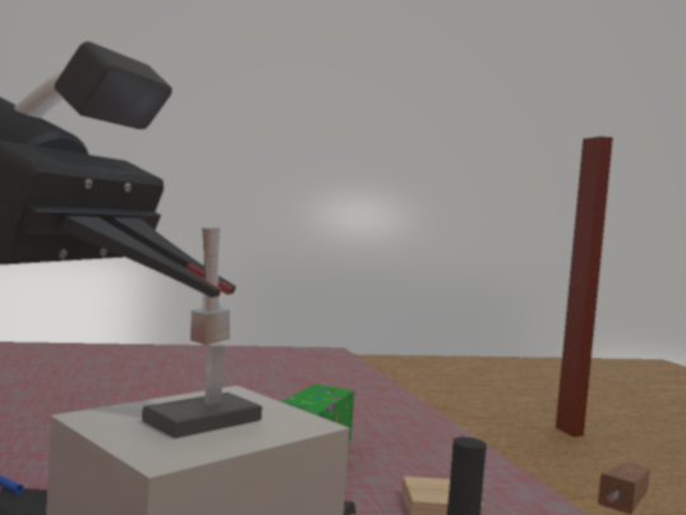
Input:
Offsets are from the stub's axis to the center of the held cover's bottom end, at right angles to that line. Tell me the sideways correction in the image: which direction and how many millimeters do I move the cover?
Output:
Right, 3.3 mm
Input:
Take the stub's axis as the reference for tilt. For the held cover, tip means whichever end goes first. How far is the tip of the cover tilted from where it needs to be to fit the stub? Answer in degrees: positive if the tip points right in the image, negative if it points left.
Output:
+3°
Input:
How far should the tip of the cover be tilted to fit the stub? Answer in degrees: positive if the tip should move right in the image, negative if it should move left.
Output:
-3°
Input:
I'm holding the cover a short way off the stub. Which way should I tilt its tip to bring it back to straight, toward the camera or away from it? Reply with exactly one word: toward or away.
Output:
toward
